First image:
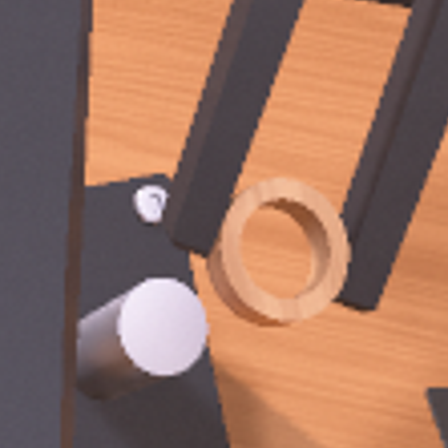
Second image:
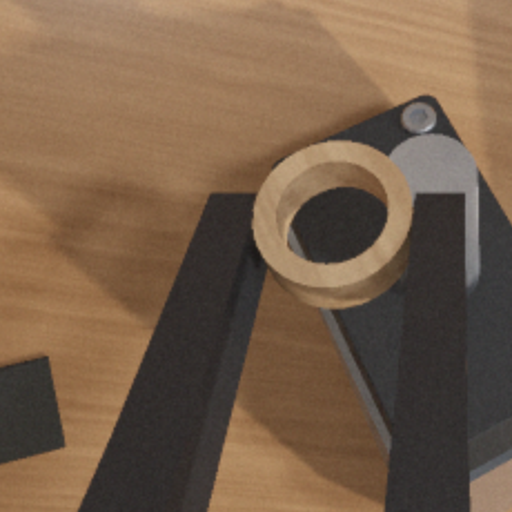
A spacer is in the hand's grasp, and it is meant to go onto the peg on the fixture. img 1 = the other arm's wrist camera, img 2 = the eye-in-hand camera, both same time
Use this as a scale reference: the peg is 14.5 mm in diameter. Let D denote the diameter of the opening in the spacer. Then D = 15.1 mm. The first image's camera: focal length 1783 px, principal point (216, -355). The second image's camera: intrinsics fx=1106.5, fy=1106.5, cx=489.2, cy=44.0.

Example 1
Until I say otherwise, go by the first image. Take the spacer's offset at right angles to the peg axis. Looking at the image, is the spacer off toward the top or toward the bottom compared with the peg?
It's off toward the top of the image.

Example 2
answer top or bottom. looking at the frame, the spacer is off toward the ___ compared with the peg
top

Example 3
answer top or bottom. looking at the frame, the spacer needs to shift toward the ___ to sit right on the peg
bottom

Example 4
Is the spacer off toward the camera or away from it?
away
